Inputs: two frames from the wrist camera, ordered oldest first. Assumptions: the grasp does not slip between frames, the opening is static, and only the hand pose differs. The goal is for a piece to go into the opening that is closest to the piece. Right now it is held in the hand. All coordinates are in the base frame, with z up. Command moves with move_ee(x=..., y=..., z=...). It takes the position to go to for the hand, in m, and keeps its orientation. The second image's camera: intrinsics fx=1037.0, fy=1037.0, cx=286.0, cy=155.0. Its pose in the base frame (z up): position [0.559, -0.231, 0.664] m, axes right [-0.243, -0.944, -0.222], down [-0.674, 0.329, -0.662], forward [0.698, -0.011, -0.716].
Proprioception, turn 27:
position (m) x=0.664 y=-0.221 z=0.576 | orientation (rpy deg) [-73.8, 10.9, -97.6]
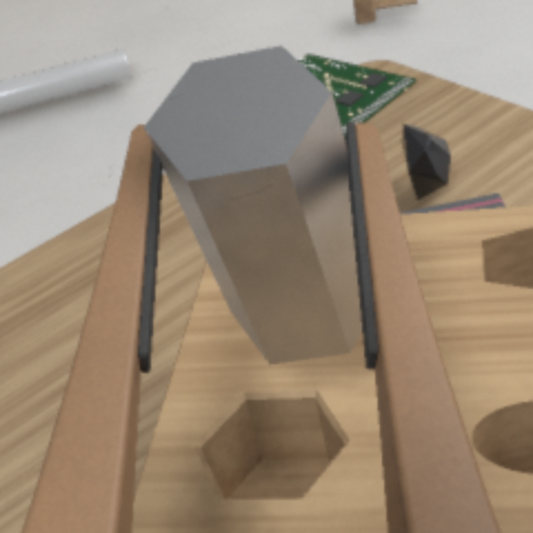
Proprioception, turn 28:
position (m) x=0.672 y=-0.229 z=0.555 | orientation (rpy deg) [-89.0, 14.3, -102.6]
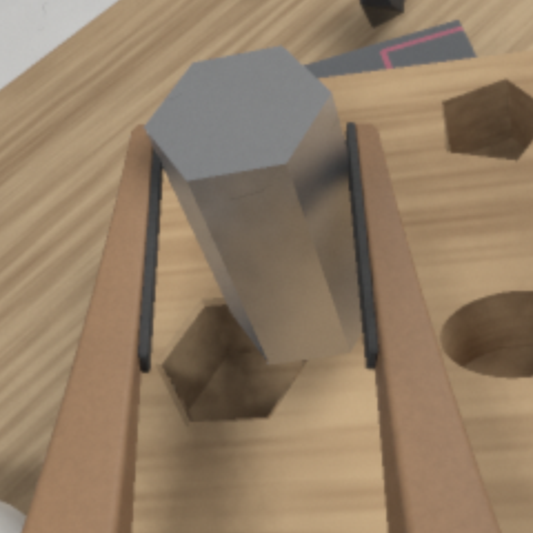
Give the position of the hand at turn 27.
x=0.664 y=-0.221 z=0.576
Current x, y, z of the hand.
x=0.672 y=-0.229 z=0.555
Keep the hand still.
move_ee(x=0.672, y=-0.229, z=0.555)
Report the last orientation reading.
[-89.0, 14.3, -102.6]
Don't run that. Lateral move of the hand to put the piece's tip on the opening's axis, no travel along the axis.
move_ee(x=0.673, y=-0.213, z=0.555)
